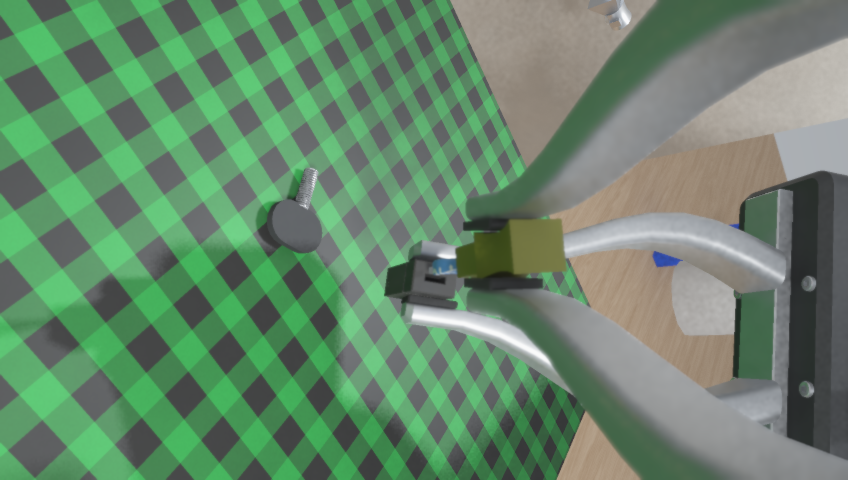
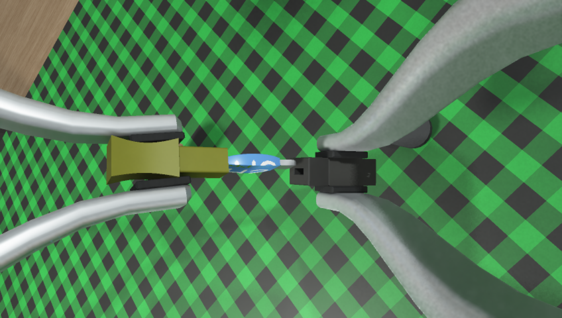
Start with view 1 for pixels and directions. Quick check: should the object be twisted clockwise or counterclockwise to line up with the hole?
clockwise
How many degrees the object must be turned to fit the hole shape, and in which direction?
12° clockwise
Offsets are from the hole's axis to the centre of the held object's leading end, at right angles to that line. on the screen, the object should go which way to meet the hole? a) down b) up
a
